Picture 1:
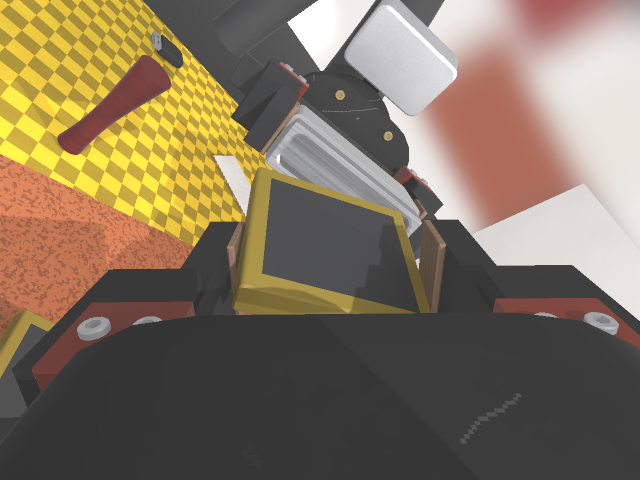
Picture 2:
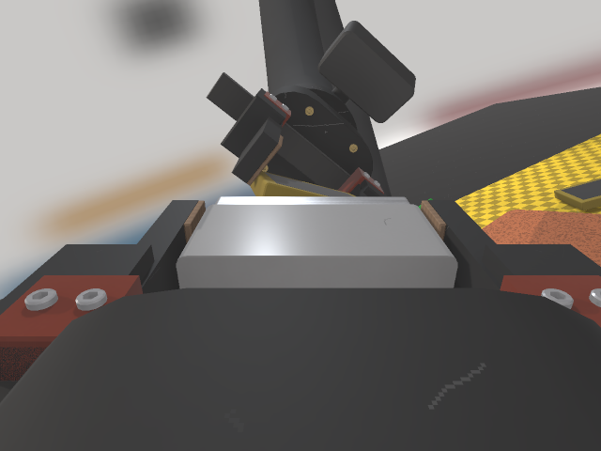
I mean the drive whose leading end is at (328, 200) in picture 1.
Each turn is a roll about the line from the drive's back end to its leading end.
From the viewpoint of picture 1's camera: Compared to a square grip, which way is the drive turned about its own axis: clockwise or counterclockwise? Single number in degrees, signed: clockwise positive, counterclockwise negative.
23
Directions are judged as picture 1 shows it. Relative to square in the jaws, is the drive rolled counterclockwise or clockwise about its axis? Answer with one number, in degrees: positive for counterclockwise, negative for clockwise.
-23
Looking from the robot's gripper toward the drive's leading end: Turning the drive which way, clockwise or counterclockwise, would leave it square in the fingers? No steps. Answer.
Counterclockwise
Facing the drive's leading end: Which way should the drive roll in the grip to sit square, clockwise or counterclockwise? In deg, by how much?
23° clockwise
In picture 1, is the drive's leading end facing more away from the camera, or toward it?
Away
